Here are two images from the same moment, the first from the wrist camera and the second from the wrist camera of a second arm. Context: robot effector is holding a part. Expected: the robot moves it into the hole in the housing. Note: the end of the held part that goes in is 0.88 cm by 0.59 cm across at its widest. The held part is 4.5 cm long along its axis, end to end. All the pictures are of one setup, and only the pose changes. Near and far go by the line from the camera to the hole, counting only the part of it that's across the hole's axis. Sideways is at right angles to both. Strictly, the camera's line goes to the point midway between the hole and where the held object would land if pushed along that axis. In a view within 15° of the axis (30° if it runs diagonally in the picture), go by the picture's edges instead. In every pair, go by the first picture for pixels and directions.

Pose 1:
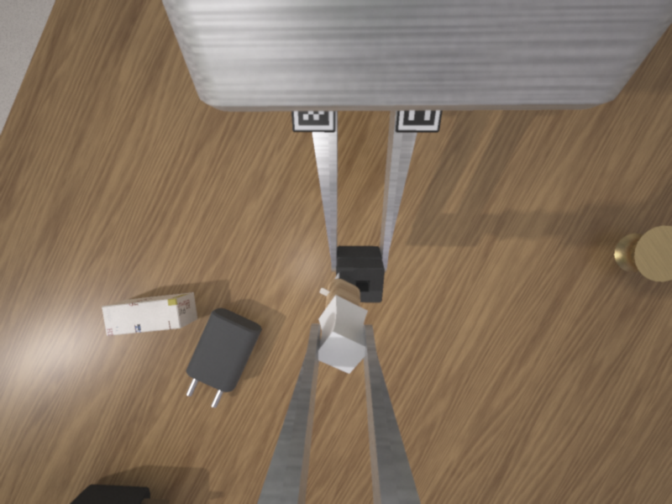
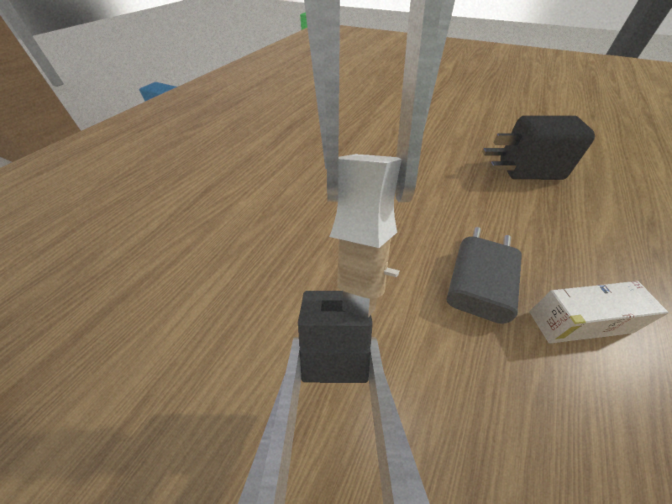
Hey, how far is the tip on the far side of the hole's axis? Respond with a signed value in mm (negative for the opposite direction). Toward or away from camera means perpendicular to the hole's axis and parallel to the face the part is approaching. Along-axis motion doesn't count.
-4.1

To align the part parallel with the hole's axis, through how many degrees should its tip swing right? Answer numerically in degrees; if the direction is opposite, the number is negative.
-1

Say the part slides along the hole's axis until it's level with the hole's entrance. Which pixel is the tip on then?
[344, 279]

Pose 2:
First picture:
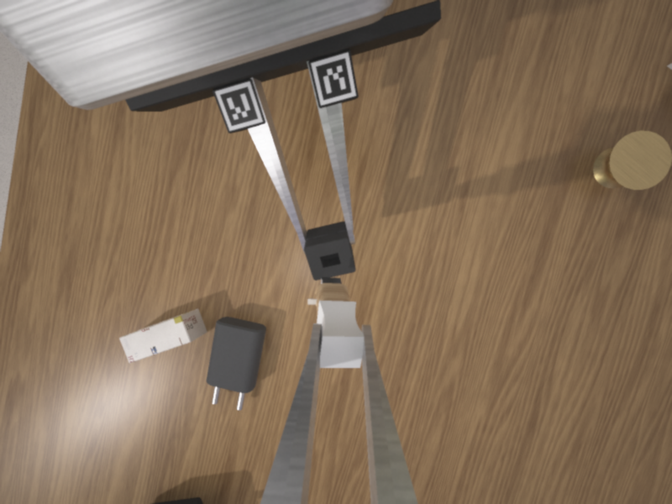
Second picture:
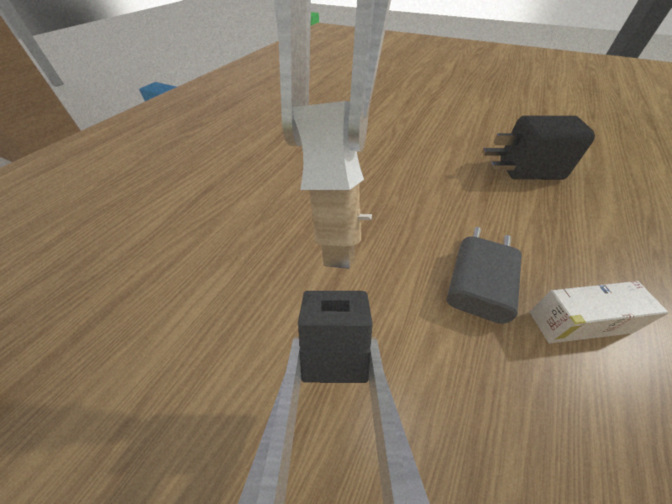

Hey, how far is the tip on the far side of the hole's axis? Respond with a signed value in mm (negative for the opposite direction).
+5.0

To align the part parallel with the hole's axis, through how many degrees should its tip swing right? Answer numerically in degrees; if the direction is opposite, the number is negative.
+5

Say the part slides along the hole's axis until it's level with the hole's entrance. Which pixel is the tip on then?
[330, 269]

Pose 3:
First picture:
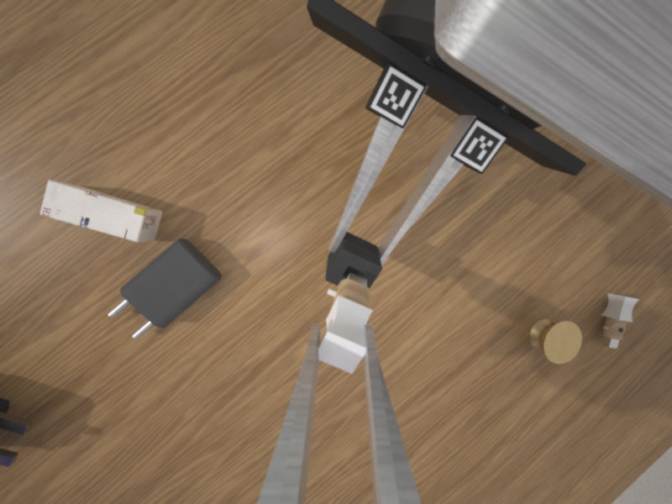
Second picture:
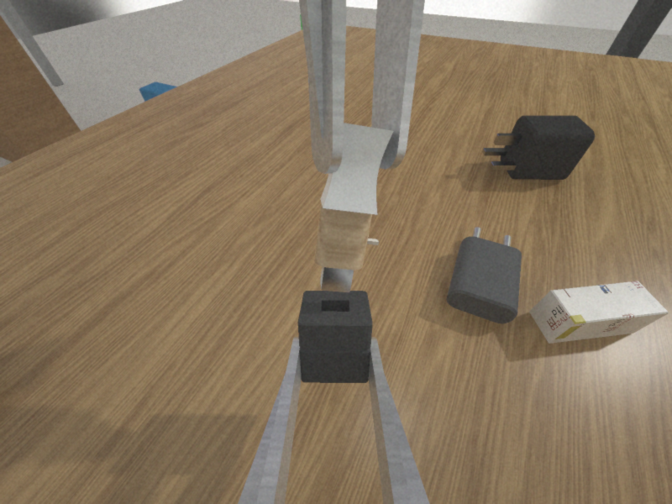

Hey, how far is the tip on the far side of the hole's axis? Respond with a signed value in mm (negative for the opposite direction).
-1.5

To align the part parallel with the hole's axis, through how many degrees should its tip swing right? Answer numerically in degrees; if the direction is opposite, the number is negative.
-9

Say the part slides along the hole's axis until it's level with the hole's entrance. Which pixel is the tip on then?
[355, 271]

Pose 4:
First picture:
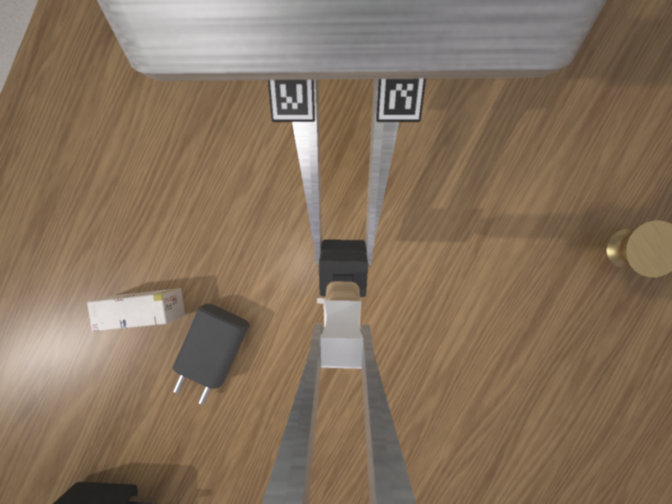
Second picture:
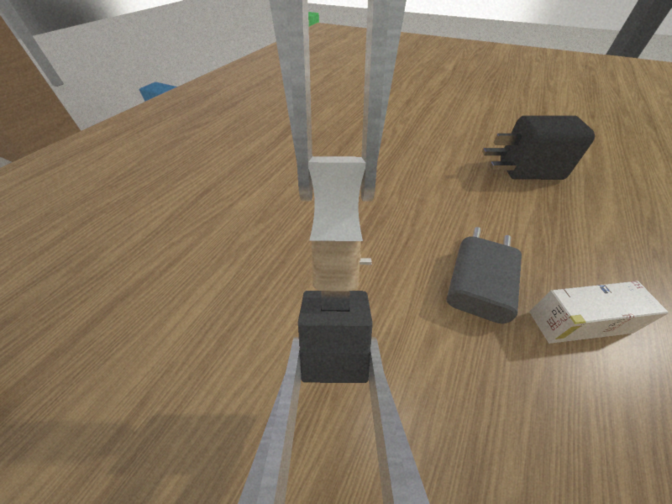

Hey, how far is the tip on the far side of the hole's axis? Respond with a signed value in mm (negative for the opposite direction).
+0.1

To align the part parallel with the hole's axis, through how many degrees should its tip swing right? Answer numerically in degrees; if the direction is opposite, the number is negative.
0

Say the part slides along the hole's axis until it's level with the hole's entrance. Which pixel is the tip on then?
[343, 280]

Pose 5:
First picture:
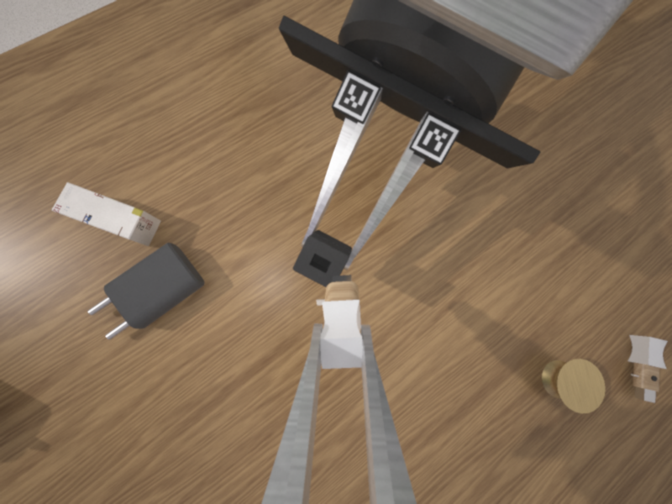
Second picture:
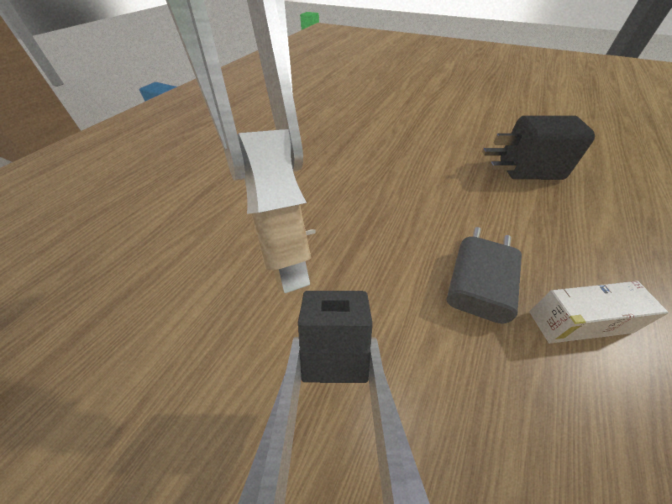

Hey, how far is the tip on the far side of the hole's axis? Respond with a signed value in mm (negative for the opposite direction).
+0.8

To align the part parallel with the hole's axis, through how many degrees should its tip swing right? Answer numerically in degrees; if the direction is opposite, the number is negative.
+11

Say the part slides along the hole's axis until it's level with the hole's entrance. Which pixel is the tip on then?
[343, 276]

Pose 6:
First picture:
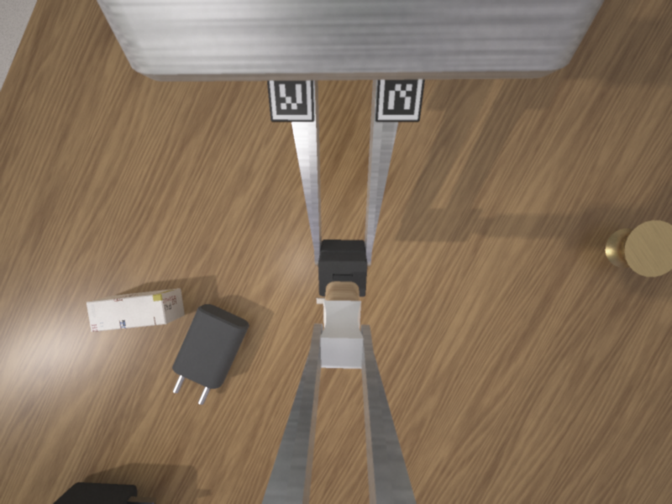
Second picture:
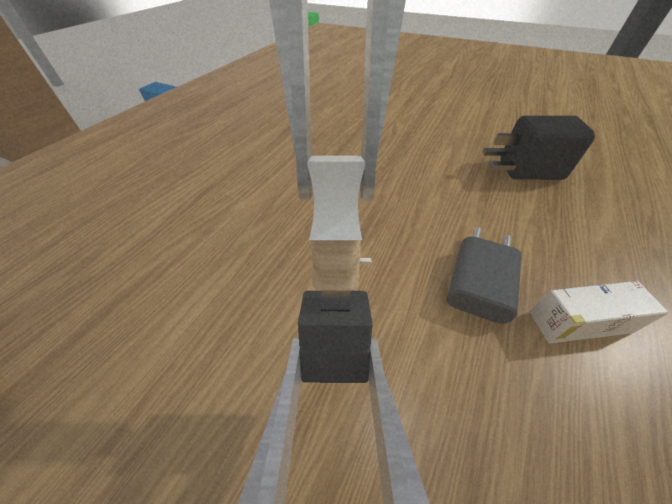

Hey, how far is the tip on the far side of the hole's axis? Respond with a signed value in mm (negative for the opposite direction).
0.0

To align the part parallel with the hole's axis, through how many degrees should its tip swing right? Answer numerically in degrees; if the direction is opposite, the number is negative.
0

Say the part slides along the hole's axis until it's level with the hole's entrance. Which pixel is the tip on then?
[342, 280]
